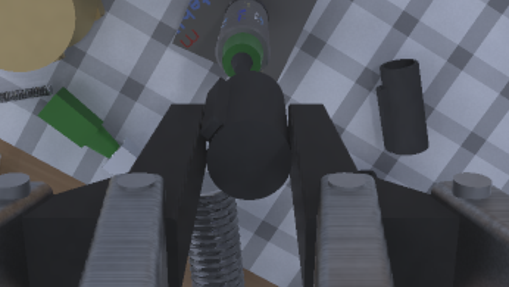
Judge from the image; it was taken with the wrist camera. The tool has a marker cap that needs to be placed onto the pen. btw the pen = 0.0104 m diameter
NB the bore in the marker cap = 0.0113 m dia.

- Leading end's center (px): (251, 102)
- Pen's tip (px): (241, 70)
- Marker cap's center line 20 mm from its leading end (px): (250, 134)
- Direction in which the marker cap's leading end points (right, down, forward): [-0.01, -0.30, 0.95]
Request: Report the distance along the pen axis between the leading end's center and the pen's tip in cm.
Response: Unclear from nearly end-on: about 1.2 to 2.9 cm. A side view would help.
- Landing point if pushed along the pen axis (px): (251, 84)
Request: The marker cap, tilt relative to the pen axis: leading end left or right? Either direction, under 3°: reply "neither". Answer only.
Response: neither
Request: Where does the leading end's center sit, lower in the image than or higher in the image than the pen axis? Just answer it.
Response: Lower
